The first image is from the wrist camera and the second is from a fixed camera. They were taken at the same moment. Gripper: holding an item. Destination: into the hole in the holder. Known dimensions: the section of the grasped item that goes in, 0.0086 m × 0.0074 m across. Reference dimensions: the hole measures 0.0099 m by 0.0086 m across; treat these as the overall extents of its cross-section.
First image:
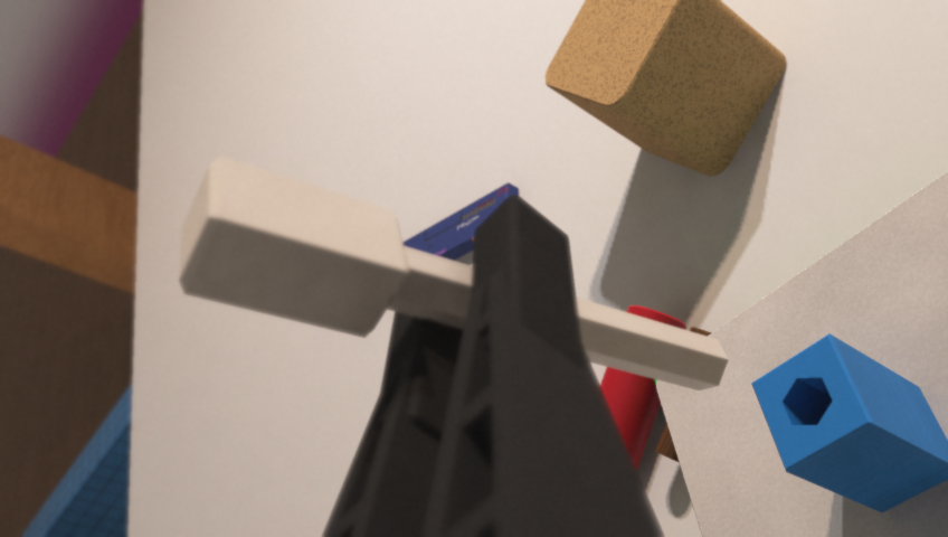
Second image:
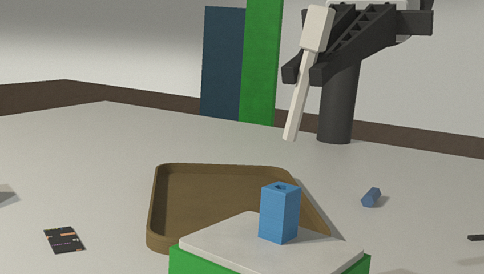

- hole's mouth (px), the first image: (806, 401)
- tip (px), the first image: (708, 365)
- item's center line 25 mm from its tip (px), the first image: (580, 329)
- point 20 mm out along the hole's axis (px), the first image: (739, 366)
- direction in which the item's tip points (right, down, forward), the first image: [0.85, 0.26, 0.46]
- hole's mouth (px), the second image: (281, 187)
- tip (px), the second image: (289, 139)
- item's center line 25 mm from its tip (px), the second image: (298, 100)
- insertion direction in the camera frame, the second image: [-0.07, 0.98, 0.21]
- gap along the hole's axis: 30 mm
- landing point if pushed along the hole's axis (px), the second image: (284, 186)
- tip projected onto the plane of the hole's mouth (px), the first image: (814, 417)

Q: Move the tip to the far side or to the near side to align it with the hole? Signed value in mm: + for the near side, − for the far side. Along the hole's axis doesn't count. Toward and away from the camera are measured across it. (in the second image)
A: 3

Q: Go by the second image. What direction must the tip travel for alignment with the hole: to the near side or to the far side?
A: near side

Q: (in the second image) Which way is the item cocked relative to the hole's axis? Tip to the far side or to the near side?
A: far side

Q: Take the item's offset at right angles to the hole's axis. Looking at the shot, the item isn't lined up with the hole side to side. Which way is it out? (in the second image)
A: Right

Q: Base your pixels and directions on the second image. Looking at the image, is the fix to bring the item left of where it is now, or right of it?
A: The fix is to bring it left.

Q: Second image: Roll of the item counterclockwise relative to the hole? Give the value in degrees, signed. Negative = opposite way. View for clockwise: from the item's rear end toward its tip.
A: 7

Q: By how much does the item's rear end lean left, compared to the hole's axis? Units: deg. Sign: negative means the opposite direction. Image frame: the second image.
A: -9

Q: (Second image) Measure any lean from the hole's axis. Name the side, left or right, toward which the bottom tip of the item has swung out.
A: left
